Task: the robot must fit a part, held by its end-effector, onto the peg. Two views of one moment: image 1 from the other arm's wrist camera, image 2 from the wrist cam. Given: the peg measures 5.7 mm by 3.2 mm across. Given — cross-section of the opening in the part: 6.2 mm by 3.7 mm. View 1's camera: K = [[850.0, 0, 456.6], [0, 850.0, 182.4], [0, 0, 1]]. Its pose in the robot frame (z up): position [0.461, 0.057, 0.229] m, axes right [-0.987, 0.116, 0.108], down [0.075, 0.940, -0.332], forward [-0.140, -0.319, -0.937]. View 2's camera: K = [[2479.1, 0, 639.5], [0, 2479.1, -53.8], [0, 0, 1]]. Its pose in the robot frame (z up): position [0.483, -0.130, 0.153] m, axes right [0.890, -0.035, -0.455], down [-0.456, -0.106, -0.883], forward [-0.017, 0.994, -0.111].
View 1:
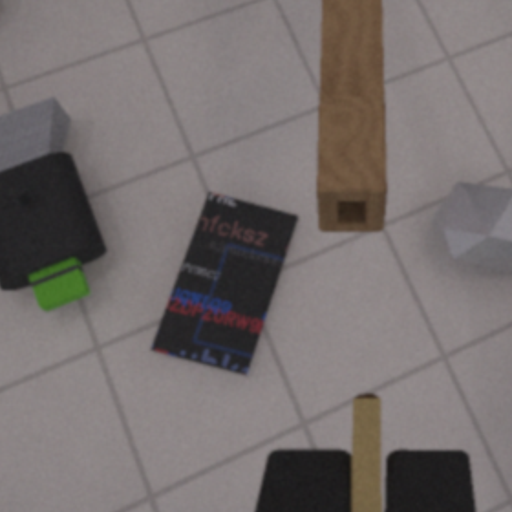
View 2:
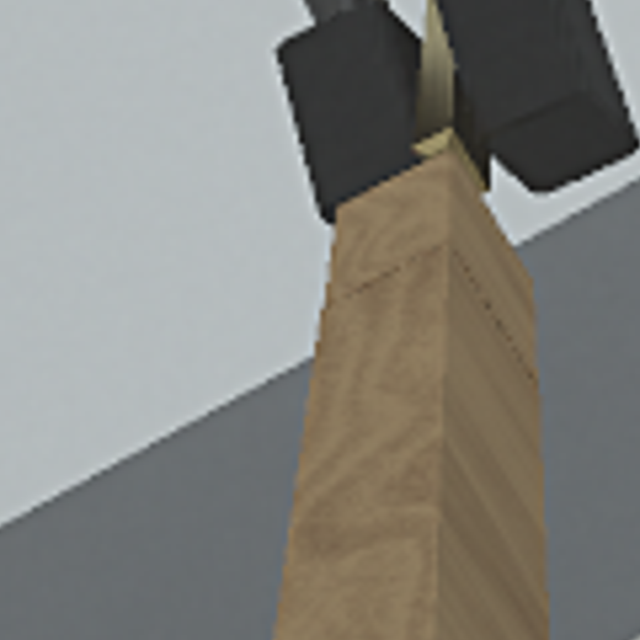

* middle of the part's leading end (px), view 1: [351, 212]
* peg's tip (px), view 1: [366, 398]
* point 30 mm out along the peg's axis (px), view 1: [366, 180]
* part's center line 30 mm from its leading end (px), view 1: [352, 31]
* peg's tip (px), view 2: [450, 173]
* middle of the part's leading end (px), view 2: [436, 247]
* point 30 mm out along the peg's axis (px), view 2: [440, 368]
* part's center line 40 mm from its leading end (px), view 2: [419, 601]
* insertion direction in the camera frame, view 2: [-0.05, -0.31, 0.95]
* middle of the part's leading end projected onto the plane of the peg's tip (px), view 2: [444, 113]
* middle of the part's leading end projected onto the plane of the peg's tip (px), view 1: [350, 387]
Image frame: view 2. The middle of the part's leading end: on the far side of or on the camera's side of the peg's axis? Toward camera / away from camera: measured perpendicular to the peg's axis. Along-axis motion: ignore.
camera's side
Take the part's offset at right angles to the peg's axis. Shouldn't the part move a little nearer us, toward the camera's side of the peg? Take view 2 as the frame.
No
